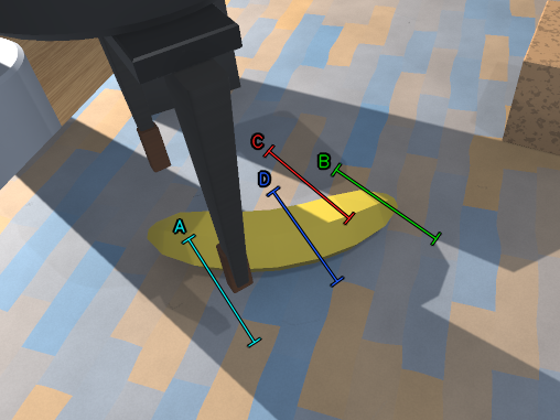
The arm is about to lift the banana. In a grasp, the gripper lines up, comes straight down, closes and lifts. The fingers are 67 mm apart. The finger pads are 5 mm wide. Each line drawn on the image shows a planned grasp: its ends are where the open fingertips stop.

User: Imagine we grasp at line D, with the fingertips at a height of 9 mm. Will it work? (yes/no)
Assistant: yes
